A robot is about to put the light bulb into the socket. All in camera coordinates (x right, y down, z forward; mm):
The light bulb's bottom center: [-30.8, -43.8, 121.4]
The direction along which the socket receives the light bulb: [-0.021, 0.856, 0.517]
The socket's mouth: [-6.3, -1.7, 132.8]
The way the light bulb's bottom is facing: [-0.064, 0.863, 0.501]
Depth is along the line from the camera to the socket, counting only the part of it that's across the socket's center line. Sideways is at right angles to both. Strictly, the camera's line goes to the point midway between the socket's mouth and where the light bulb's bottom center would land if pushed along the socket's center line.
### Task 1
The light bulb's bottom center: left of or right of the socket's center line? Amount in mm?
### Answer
23 mm left

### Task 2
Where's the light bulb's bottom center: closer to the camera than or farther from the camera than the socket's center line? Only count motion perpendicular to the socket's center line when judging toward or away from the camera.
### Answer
Farther

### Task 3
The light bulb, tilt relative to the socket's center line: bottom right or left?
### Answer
Left

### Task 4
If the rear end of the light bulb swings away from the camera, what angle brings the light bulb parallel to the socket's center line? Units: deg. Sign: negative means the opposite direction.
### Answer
-1
